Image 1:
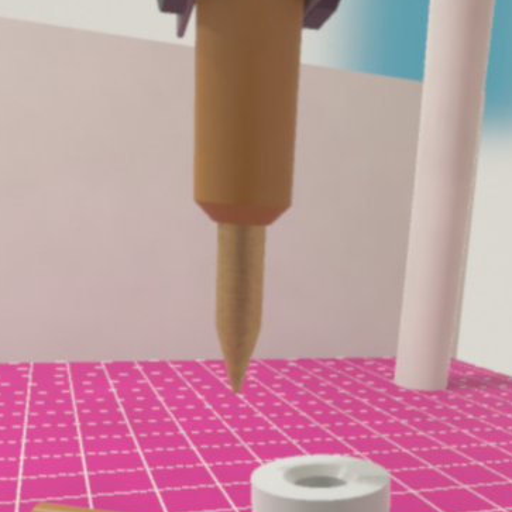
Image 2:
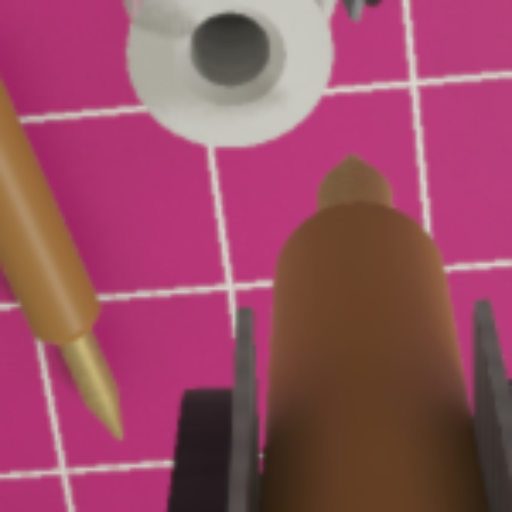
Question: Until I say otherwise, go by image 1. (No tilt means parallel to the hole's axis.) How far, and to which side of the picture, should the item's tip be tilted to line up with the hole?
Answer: 4° to the right
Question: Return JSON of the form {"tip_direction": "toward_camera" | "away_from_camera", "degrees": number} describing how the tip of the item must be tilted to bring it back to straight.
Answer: {"tip_direction": "toward_camera", "degrees": 7}
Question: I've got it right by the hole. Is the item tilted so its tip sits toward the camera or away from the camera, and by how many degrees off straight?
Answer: Tip away from the camera, 7°
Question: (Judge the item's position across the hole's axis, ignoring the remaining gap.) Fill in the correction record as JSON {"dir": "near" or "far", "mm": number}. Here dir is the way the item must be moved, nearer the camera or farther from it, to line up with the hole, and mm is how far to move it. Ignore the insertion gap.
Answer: {"dir": "near", "mm": 2}
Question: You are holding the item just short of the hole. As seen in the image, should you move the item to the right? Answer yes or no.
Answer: Yes
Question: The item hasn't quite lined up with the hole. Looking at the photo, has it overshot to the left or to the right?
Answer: It has overshot to the left.
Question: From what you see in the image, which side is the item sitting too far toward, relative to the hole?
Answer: The left
